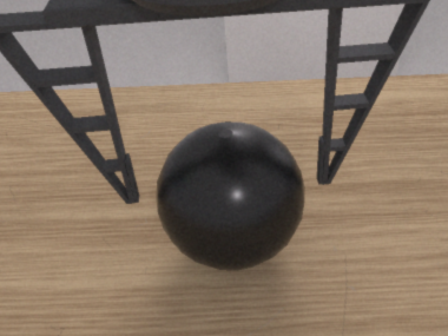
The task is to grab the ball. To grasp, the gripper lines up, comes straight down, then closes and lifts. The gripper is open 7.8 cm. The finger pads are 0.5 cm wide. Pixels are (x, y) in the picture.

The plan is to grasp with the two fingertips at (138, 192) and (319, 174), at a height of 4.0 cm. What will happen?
It's held firmly, and lifts cleanly.
